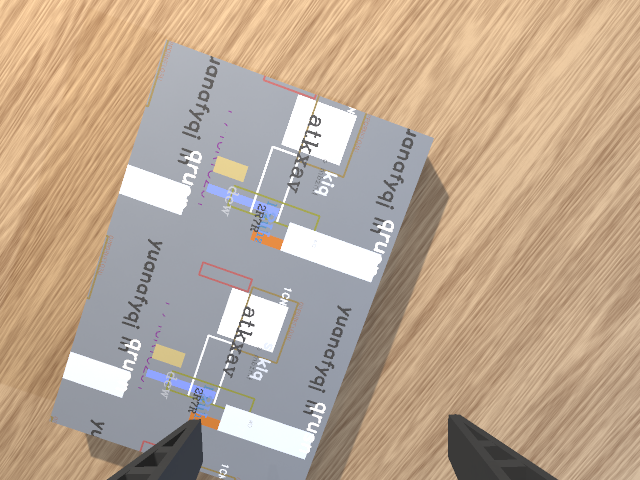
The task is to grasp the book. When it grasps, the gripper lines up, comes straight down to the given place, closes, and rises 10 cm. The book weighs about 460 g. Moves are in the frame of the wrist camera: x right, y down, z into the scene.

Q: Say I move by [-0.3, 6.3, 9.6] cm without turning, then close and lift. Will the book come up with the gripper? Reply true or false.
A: false

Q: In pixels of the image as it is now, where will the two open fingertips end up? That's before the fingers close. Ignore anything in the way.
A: [252, 461] and [383, 459]

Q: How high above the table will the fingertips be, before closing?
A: 0.9 cm

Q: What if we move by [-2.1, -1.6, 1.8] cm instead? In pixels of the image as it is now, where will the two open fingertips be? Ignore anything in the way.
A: [157, 366] and [368, 362]

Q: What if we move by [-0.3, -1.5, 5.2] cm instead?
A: [234, 341] and [400, 338]
